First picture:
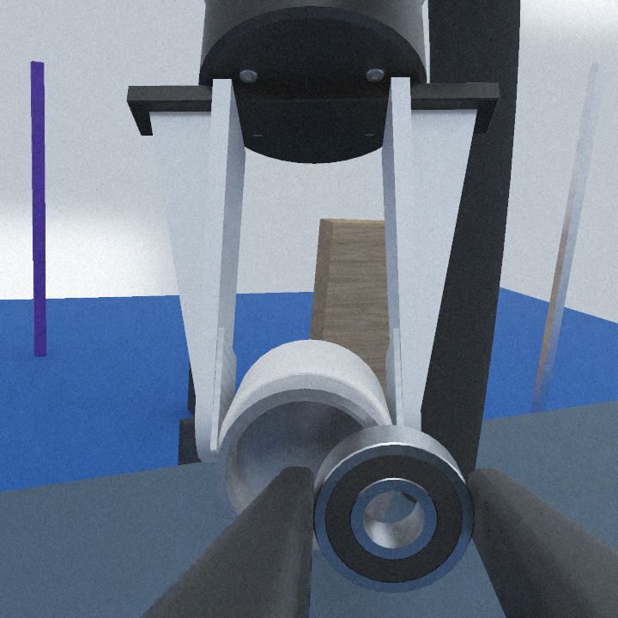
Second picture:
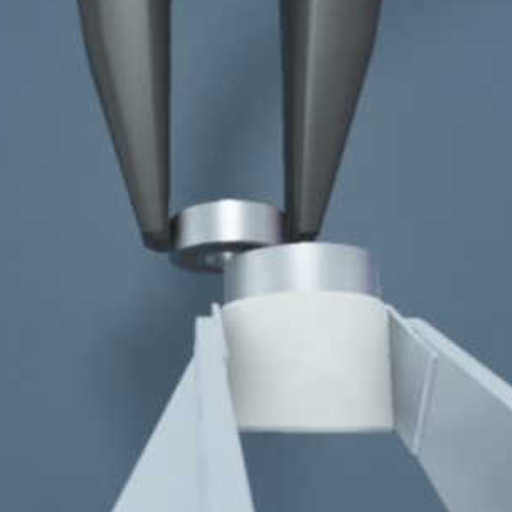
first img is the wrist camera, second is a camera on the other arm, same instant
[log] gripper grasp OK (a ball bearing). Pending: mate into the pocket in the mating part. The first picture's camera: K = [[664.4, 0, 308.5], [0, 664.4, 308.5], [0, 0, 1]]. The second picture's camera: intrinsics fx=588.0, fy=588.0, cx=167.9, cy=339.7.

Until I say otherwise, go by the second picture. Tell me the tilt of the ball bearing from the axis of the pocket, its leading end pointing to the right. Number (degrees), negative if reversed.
0
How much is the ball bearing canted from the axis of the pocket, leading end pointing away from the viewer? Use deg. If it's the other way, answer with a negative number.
0
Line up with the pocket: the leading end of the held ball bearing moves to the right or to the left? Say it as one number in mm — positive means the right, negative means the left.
17
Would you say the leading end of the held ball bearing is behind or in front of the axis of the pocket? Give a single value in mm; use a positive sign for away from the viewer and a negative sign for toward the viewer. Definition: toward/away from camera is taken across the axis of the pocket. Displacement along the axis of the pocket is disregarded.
1
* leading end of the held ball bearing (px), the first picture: [388, 496]
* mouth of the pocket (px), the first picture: [305, 475]
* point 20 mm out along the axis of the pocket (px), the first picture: [301, 524]
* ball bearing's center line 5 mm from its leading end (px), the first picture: [391, 508]
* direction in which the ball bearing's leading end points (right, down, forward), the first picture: [0.02, -0.17, 0.99]
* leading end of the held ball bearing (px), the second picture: [228, 259]
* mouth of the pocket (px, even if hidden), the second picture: [298, 266]
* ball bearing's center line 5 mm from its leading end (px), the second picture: [228, 239]
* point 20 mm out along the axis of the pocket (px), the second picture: [296, 187]
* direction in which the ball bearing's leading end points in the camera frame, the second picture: [0.00, 0.99, -0.15]
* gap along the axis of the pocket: 3 mm
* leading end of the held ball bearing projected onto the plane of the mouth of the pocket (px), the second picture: [228, 270]
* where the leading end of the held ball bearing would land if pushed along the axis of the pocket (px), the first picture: [387, 490]
